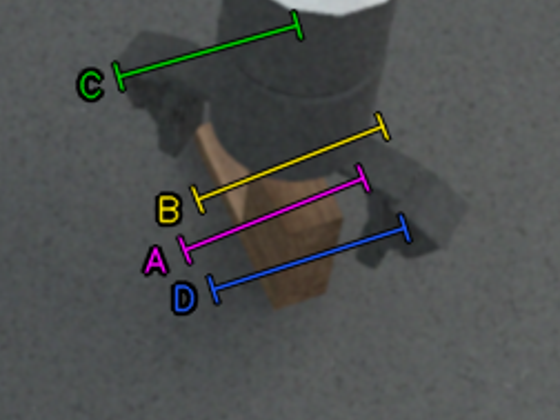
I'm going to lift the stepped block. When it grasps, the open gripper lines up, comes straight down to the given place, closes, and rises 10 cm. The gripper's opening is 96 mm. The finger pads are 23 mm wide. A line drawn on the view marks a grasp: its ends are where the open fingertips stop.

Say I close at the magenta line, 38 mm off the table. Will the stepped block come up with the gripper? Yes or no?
Yes
